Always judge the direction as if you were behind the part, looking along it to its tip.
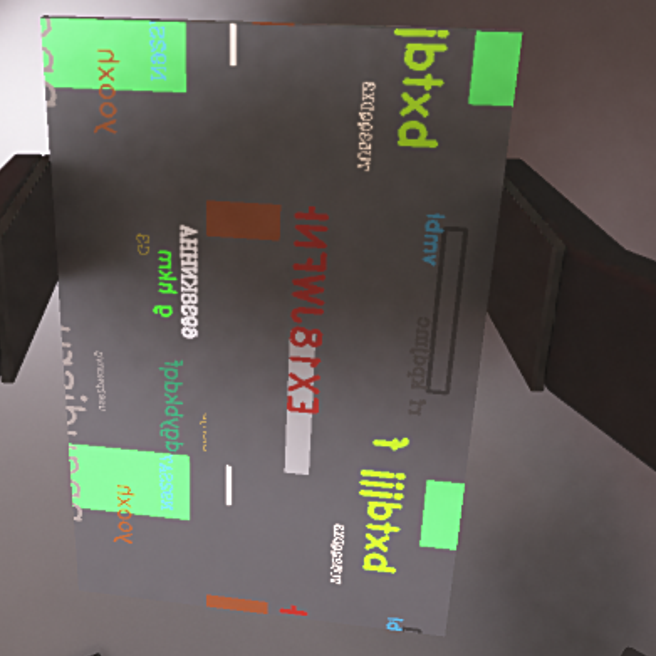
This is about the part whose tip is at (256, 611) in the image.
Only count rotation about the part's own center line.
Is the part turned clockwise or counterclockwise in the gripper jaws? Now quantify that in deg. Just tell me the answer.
clockwise, 7.6°
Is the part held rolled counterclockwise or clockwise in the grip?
clockwise
